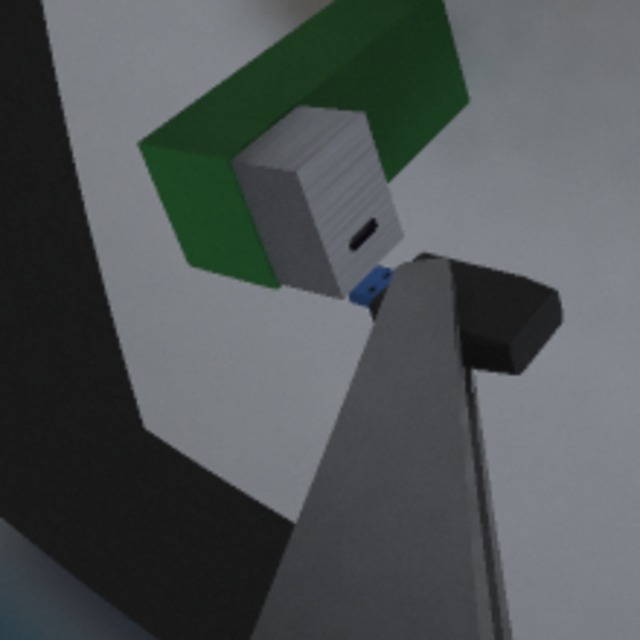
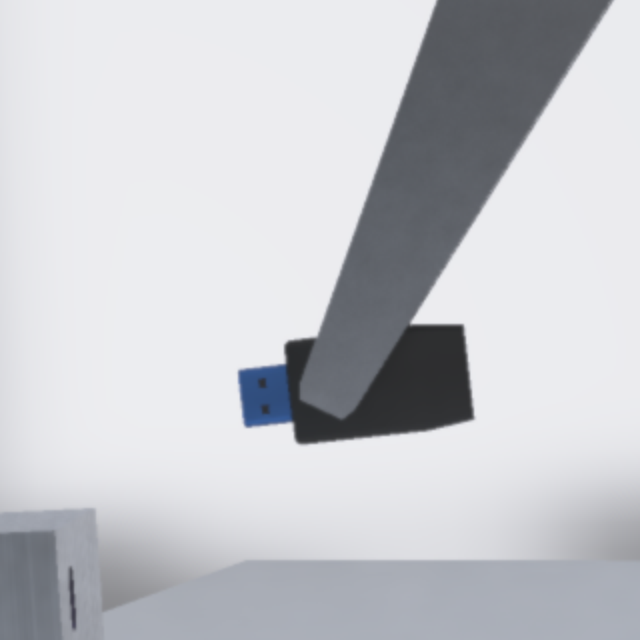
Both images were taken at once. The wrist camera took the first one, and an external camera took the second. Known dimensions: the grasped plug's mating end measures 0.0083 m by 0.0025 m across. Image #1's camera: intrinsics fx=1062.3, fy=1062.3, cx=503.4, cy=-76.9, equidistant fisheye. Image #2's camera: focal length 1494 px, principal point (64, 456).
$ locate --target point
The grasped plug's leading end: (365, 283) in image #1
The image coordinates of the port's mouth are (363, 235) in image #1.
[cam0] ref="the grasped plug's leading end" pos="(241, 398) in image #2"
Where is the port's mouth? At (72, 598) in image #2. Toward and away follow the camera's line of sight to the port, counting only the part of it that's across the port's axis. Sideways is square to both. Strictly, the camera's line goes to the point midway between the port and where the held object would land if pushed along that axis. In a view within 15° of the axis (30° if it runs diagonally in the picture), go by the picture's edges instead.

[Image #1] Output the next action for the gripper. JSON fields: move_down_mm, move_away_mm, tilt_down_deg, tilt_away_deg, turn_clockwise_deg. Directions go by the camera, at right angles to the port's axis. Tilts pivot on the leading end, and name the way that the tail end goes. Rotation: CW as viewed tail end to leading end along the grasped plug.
{"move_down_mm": -8.1, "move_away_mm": 27.1, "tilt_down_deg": -4, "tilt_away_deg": 1, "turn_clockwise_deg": 0}
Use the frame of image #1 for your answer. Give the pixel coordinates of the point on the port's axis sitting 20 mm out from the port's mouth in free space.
(452, 250)
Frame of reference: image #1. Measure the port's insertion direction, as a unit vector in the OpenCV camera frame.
[-0.85, 0.03, 0.52]
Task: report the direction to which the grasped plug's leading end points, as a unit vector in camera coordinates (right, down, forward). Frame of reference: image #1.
[-0.83, -0.02, 0.56]
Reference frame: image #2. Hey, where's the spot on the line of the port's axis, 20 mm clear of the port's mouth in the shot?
(219, 593)
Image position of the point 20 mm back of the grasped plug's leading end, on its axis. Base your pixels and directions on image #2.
(386, 381)
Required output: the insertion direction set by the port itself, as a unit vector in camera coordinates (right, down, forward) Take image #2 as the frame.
[-0.98, 0.06, 0.21]
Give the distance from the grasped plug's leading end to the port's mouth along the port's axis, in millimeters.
23.3
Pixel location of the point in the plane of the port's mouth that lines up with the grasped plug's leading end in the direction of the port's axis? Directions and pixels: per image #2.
(78, 409)
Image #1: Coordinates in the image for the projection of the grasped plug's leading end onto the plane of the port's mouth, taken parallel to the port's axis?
(256, 258)
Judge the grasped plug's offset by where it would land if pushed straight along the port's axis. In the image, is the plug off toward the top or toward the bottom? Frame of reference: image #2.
Top
